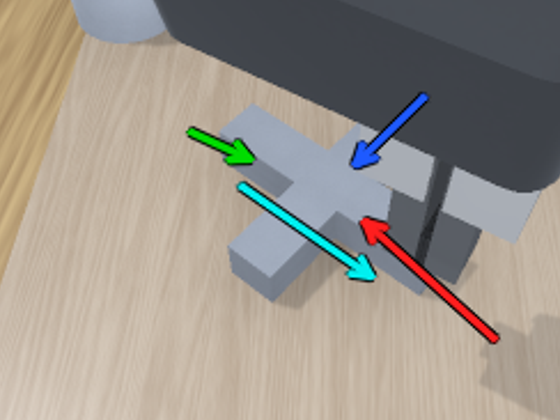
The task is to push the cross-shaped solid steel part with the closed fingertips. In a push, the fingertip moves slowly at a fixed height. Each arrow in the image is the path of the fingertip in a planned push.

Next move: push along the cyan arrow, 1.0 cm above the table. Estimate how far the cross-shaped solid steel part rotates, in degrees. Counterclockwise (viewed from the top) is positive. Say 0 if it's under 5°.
44
